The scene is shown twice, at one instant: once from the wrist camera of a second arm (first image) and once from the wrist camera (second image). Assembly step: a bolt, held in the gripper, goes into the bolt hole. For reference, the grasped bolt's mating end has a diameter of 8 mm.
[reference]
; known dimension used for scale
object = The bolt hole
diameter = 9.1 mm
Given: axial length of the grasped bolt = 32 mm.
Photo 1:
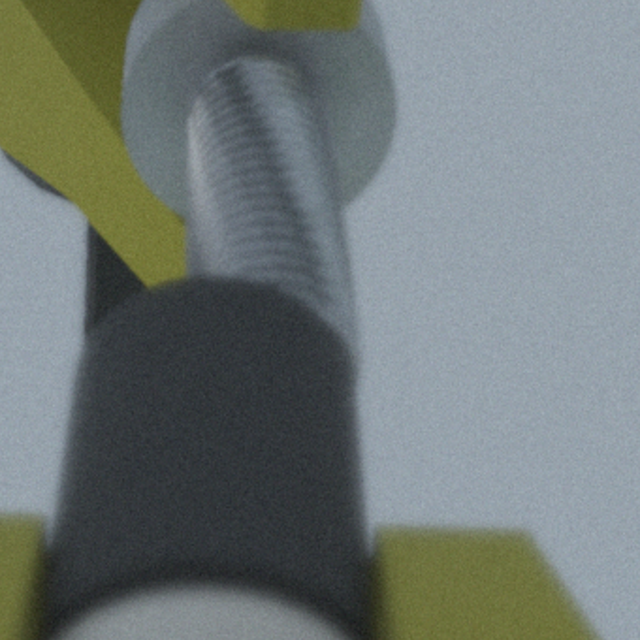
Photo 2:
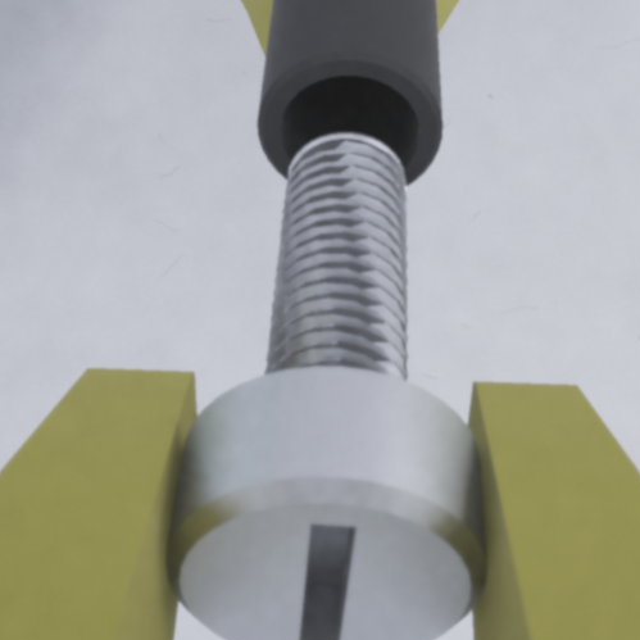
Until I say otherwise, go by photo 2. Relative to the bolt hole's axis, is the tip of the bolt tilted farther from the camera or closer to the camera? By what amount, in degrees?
farther, 2 degrees

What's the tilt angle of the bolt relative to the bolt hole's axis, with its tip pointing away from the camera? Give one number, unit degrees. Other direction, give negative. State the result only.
+2

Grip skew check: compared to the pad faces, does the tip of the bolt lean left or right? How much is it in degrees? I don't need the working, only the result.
right, 1 degree

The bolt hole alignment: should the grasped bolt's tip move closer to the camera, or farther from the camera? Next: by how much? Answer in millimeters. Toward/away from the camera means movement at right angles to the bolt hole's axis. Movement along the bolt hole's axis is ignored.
closer, 2.6 mm

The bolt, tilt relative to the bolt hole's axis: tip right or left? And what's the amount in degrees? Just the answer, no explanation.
0 degrees

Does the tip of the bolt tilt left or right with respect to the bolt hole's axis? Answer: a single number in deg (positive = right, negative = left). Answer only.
0

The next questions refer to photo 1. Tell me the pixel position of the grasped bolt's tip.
(274, 375)

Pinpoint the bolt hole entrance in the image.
(215, 389)

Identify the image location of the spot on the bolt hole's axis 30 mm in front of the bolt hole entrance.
(225, 84)

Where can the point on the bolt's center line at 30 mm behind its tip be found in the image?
(256, 71)

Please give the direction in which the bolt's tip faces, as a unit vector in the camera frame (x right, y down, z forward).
[0.02, 0.62, -0.79]

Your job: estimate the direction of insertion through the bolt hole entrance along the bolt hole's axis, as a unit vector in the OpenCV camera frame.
[0.00, 0.61, -0.79]

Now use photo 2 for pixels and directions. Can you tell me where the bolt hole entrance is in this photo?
(350, 134)

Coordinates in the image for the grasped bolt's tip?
(346, 177)

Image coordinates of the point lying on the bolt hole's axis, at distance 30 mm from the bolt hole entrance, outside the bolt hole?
(335, 518)

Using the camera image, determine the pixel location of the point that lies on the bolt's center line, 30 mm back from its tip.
(327, 562)

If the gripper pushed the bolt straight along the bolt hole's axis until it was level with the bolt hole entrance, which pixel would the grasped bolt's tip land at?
(347, 165)

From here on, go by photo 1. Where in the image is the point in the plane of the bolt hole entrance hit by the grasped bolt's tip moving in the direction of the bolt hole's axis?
(275, 392)

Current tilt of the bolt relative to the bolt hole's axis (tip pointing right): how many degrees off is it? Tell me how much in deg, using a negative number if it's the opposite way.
+2

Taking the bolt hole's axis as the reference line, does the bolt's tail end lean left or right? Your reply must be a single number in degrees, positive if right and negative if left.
-2
